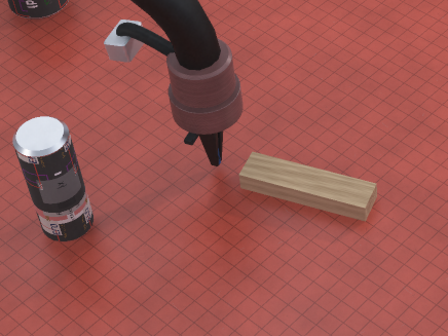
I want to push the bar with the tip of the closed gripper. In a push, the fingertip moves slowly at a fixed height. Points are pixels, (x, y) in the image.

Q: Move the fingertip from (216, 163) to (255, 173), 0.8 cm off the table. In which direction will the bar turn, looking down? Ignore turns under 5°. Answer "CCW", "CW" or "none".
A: none
